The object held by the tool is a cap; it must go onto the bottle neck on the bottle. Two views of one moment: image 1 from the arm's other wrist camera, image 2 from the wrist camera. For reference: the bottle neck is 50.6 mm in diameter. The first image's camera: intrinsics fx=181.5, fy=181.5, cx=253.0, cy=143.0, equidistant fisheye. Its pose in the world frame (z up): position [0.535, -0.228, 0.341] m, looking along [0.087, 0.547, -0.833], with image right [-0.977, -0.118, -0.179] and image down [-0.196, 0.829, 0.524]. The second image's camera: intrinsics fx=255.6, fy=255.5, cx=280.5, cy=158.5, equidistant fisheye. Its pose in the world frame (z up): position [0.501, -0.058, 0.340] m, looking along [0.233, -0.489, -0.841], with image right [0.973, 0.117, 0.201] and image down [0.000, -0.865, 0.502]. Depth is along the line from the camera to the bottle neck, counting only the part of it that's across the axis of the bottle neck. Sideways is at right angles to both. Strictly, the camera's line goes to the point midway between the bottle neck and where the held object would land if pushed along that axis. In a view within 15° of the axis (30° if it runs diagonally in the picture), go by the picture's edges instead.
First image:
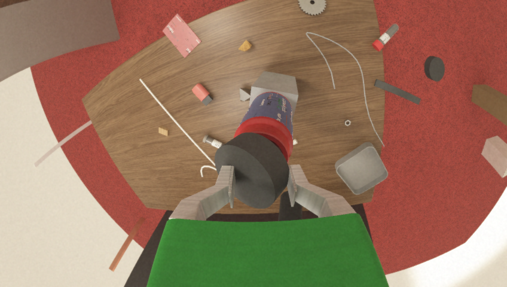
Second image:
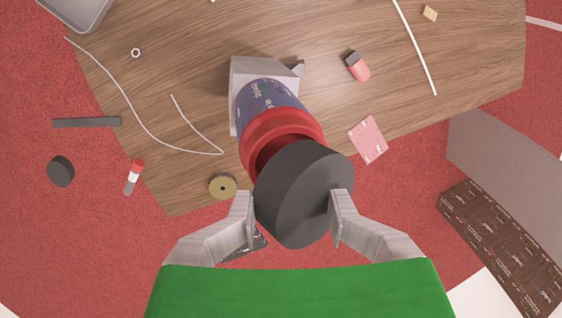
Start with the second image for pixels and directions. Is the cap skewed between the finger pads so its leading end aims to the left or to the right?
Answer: Left
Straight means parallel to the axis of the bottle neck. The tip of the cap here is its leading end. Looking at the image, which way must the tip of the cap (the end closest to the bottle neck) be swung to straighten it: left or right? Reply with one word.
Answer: right
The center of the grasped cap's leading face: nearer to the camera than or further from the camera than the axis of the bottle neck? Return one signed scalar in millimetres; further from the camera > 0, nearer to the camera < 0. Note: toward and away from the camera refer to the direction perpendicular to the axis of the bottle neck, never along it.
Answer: 3.9
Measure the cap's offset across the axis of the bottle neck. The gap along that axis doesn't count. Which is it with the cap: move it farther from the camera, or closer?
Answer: Move it closer to the camera, 3.9 mm.
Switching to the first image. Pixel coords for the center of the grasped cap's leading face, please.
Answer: (258, 164)
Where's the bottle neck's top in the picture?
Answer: (259, 157)
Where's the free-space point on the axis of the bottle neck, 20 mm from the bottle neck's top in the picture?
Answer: (255, 173)
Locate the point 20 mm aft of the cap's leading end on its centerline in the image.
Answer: (242, 179)
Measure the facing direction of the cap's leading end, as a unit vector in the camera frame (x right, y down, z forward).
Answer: [0.59, -0.45, 0.67]
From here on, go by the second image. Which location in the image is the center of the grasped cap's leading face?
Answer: (293, 186)
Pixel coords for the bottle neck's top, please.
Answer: (290, 165)
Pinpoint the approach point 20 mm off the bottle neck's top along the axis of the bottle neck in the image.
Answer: (298, 185)
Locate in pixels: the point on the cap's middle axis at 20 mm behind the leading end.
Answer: (319, 204)
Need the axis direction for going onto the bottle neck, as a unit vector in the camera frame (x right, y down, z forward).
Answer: [-0.20, -0.50, 0.84]
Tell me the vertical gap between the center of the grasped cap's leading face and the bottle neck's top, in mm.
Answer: 14.9 mm
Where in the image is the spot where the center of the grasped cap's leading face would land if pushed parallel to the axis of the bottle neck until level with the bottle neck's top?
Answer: (287, 171)
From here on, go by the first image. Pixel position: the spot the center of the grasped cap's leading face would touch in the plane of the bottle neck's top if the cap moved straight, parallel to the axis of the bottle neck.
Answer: (261, 153)
